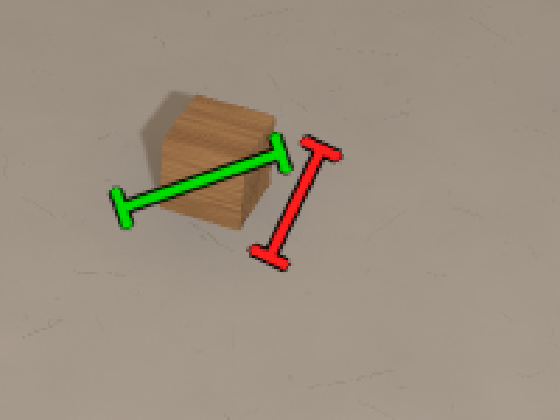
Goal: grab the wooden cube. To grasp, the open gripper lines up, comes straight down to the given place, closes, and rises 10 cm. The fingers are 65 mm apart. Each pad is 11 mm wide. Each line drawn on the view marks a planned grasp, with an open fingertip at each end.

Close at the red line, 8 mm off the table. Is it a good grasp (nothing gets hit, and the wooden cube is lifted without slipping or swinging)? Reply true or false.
false
